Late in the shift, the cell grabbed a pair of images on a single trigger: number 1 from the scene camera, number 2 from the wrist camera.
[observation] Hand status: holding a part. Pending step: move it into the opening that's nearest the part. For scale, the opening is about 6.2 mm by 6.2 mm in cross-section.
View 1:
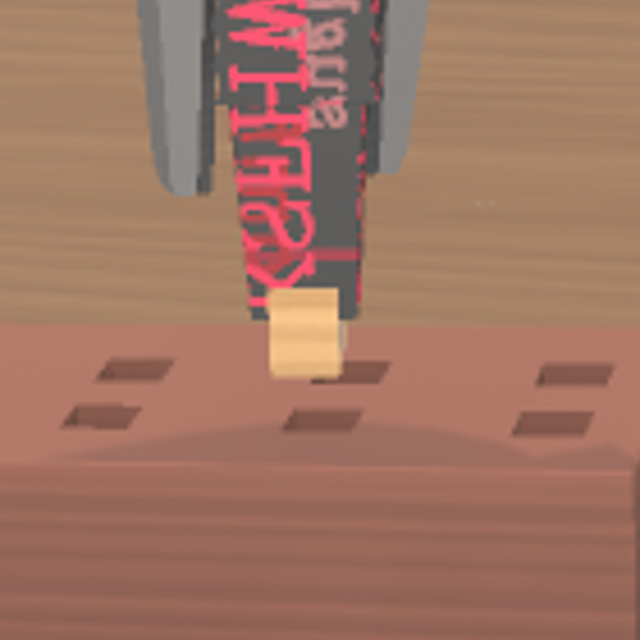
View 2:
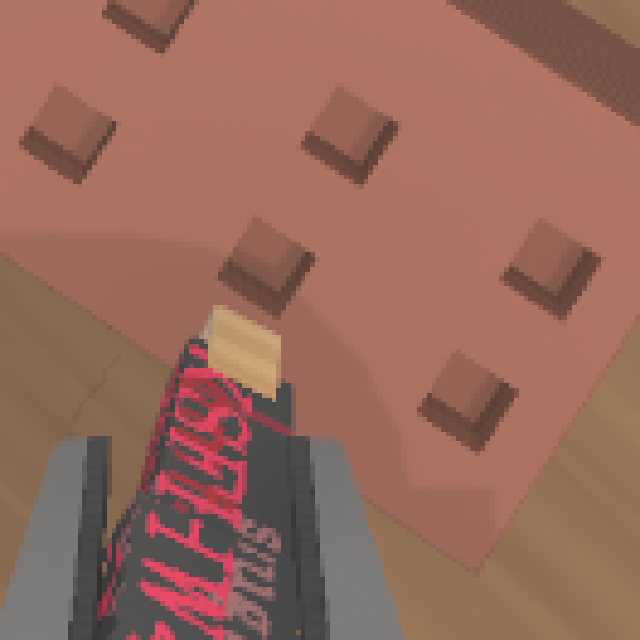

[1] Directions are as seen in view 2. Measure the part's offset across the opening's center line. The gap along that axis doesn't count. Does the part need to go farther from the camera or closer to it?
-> Closer to the camera, by 3.8 mm.
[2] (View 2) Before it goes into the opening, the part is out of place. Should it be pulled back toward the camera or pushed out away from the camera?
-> Pulled back
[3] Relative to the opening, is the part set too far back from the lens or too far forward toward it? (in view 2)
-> Too far back from the lens, 3.8 mm.
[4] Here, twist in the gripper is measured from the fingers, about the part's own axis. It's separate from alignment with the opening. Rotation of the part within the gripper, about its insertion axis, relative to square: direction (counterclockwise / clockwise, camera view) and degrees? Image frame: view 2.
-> clockwise, 25.1°
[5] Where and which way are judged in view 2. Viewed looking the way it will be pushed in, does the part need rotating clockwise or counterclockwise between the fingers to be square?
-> counterclockwise
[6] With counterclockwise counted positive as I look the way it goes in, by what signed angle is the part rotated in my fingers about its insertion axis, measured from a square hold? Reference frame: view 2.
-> -25.1°
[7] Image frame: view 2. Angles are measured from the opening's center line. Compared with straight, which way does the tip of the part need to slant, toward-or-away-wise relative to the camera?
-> Away from the camera
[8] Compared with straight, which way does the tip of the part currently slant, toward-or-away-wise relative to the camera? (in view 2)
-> Toward the camera
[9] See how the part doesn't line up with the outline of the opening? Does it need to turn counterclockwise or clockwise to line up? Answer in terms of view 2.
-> clockwise
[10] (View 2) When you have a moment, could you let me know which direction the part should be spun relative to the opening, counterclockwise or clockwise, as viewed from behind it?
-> Clockwise
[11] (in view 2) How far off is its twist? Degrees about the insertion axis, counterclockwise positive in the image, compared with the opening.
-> +6.8
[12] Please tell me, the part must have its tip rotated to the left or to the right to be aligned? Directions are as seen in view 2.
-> To the left.
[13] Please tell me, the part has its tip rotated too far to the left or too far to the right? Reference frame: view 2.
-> Too far to the right.
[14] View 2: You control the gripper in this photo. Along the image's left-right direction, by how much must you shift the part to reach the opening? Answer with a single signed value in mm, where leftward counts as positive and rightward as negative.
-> -2.2 mm
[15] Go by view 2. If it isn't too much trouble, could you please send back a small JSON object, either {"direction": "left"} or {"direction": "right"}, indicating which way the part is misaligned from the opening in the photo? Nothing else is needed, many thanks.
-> {"direction": "left"}
